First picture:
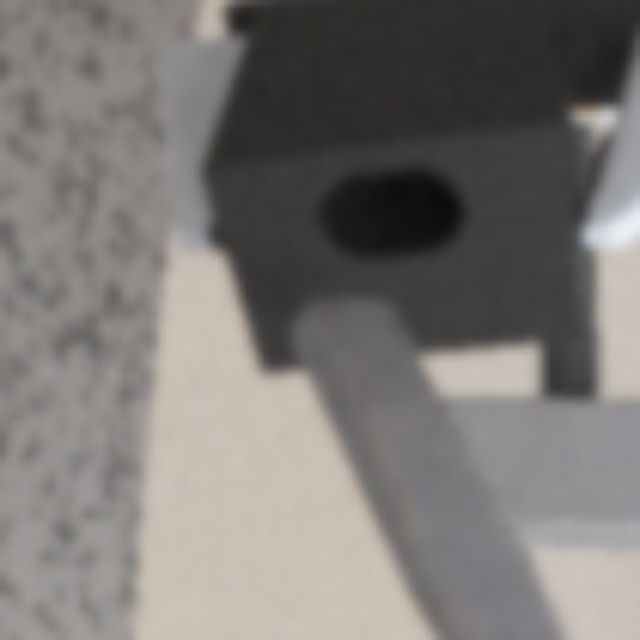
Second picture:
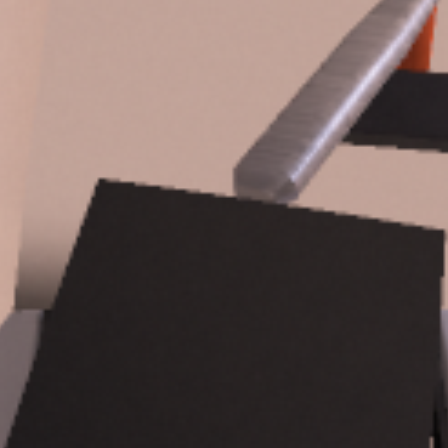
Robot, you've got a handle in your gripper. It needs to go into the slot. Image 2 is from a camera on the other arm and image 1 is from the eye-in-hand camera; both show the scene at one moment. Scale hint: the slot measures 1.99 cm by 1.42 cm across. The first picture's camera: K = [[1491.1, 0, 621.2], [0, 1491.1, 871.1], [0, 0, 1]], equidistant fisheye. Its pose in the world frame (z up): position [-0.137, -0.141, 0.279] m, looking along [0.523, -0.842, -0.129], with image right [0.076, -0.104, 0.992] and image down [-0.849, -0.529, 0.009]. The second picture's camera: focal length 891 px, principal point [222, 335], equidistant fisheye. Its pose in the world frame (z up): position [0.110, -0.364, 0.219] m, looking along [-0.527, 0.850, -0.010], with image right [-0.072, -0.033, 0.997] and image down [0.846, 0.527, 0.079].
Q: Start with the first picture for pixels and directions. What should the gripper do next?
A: Tilt the handle's rear end 20° left and 7° away from the camera, pivoting on its leading end. Twist it 18° counterclockwise, as seen from its rear end. Shift the handle 0.51 cm right. Then slide it straight in.
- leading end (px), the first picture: [335, 313]
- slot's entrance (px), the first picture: [391, 215]
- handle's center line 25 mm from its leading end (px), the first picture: [393, 425]
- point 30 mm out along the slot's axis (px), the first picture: [373, 347]
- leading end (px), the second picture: [253, 197]
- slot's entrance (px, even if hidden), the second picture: [263, 305]
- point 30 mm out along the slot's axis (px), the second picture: [290, 168]
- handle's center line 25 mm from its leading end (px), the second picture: [320, 113]
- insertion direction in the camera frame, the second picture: [-0.19, 0.83, -0.52]
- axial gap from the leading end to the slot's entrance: 2.18 cm
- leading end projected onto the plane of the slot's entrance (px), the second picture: [230, 299]
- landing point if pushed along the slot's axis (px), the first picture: [351, 220]

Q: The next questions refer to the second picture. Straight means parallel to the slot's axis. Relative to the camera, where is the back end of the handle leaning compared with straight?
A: Toward the camera

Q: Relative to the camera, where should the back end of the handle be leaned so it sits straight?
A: Away from the camera
